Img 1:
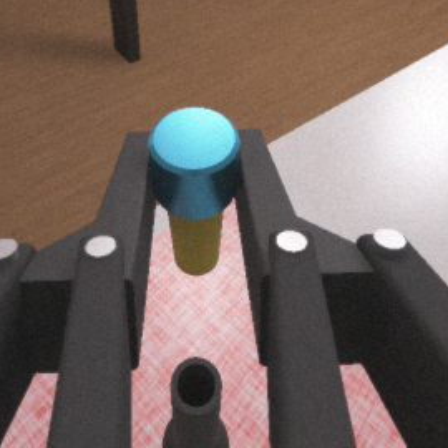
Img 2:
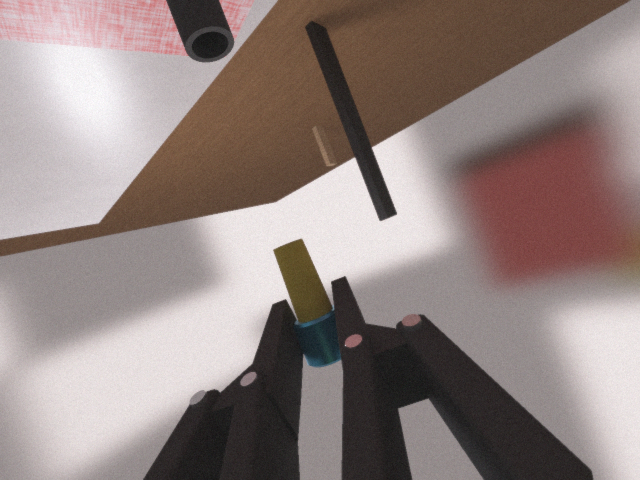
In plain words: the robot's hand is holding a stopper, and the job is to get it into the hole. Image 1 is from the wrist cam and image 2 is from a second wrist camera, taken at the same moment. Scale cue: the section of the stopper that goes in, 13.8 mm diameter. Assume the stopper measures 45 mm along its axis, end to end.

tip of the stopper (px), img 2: [287, 244]
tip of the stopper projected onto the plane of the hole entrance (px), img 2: [210, 45]
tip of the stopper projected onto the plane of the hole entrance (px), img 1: [195, 384]
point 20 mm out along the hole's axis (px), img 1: [196, 359]
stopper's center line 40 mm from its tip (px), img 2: [326, 342]
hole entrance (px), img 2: [210, 45]
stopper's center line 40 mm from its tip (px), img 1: [194, 153]
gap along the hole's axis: 81.0 mm
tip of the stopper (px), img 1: [196, 254]
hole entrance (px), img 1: [196, 384]
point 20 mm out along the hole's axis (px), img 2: [229, 95]
